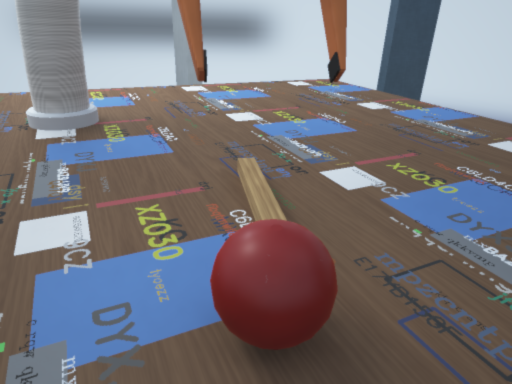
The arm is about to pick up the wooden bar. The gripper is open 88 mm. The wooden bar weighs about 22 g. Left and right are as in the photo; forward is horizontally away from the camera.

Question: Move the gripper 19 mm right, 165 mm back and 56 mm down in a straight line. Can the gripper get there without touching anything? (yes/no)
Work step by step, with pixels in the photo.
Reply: Path of the gripper's tip: (272, 76) to (339, 320)
Height above the table: 106 mm to 50 mm
Nothing is in the way.
Answer: yes
